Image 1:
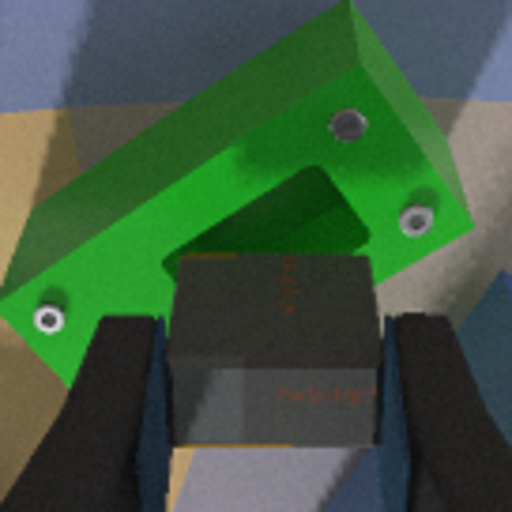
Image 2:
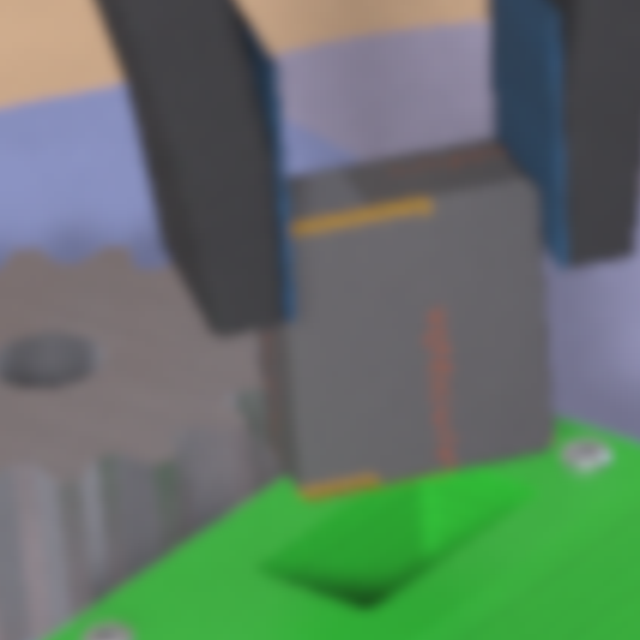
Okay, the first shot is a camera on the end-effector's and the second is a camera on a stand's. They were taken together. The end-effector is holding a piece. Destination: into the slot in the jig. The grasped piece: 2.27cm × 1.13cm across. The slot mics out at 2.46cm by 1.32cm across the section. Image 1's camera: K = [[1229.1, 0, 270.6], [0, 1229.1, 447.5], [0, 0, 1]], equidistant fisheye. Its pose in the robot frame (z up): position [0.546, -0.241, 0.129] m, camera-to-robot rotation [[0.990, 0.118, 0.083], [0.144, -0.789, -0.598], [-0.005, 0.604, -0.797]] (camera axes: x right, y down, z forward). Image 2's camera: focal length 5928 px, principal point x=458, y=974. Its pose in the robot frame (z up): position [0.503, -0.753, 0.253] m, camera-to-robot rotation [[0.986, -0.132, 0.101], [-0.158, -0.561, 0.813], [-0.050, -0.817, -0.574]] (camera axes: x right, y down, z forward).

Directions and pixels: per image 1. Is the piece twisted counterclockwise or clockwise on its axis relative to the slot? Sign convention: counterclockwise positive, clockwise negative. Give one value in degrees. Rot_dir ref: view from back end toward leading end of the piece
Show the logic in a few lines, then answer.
Across its leading end, its midline runs from x=188, y=293 to x=362, y=293
Matched to the slot, that would run from x=205, y=336 to x=347, y=248
So it's rolled about 35° clockwise
Answer: -35

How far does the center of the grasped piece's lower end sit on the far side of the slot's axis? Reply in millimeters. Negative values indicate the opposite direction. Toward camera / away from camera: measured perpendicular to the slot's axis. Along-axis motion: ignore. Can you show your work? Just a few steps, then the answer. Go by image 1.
Image 1: leading end at x=275, y=293, slot at x=265, y=249
Image 2: leading end at x=412, y=454, slot at x=397, y=529
Let g be the gap along the axis, d the offset away from image 1's camera, and s the offset to the right in image 1
s ≈ 1.3 mm
In image 1 it looks 5.3 mm out along the axis: 0.47 g + 0.88 d - 0.01 s = 5.3
In image 2 it looks 6.4 mm out along the axis: 0.86 g - 0.49 d + 0.13 s = 6.4
Solving: g = 8.2 mm, d = 1.7 mm
Answer: 1.7

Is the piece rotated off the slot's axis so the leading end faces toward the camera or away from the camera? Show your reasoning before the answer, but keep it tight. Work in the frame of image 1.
If it were straight, the piece would be seen about 30° from end-on
It's seen about 27° from end-on
Its back end leans 30 - 27 = 3° toward the camera, so its leading end points away from the camera
Answer: away
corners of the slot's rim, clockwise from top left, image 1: x=156, y=261, x=317, y=159, x=375, y=238, x=218, y=333
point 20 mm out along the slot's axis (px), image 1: x=263, y=332
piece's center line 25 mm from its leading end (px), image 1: x=274, y=402
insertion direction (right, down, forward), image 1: [0.00, -0.60, 0.80]
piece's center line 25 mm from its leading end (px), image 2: x=390, y=190
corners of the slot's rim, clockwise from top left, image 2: x=249, y=570, x=424, y=449, x=543, y=490, x=369, y=613
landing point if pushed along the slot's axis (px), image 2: x=417, y=536
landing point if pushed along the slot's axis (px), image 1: x=275, y=261
